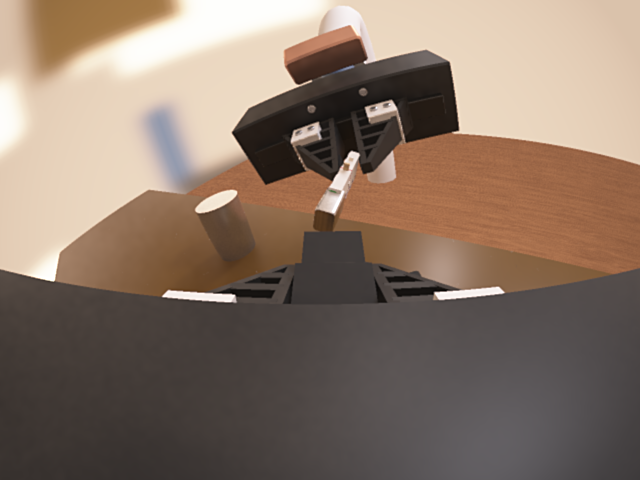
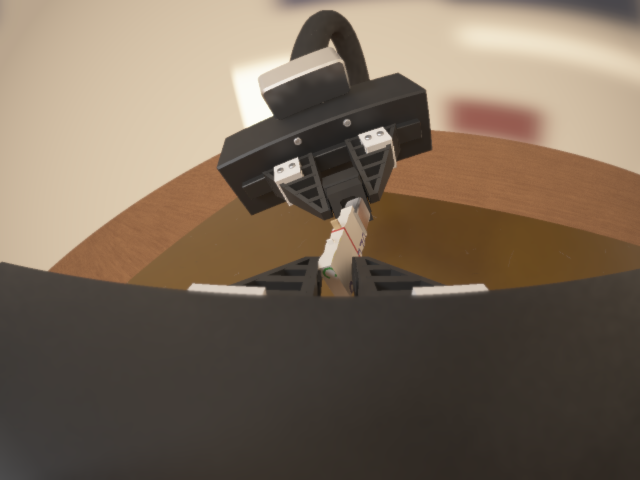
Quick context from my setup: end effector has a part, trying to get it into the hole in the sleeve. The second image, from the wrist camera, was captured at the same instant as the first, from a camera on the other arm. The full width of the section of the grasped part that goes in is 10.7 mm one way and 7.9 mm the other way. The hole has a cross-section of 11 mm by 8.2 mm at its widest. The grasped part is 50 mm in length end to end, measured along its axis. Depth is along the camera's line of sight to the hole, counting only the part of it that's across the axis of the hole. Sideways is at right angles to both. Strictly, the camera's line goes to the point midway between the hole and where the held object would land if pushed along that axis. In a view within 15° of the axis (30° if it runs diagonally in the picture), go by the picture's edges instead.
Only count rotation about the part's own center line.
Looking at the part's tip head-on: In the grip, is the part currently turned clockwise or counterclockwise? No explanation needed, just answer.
clockwise
